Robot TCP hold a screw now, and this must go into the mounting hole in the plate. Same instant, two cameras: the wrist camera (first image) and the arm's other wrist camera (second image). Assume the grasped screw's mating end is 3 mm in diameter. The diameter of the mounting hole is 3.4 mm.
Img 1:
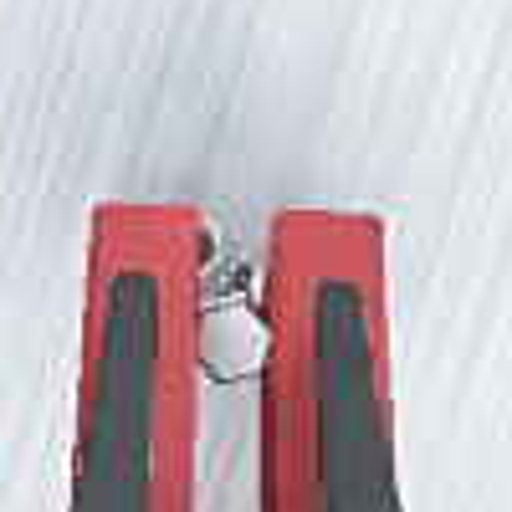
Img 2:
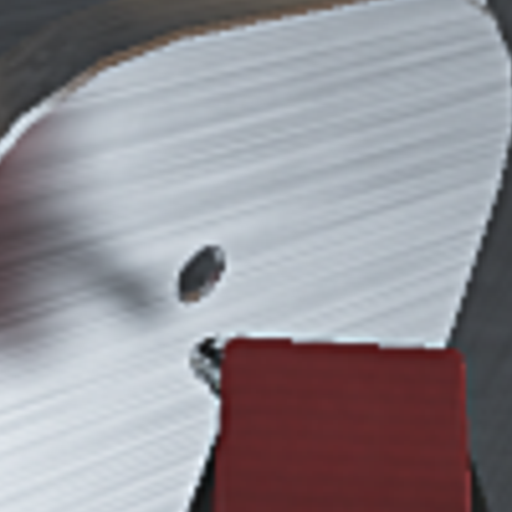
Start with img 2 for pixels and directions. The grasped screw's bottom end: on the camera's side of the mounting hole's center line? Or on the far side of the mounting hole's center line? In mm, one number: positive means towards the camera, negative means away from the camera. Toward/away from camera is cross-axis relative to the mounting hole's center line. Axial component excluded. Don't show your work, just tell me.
-2.0

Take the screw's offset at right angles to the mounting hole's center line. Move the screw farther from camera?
No

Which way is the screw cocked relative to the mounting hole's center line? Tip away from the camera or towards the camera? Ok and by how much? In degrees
Can't tell exactly from this view: somewhere between 12° towards and 19° away. A closer look or another angle would help.

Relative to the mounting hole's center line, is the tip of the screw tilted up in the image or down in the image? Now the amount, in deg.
Unclear from this view: somewhere between 27° up and 4° down. I'd look again from closer, or from another side.

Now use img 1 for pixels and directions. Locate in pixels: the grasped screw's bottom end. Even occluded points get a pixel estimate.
[245, 280]

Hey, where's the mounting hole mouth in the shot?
[190, 248]

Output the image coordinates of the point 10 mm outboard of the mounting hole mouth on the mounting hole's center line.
[186, 254]

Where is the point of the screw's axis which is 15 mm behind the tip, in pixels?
[234, 332]

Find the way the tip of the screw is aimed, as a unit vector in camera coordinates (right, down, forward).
[0.06, -0.25, 0.97]

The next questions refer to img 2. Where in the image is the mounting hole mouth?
[201, 274]

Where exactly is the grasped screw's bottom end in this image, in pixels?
[206, 353]

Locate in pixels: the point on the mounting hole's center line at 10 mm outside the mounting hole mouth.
[309, 357]

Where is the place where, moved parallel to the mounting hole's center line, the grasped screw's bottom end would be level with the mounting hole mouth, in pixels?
[179, 332]

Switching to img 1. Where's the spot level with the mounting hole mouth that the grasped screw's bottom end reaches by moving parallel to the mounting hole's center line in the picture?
[245, 278]
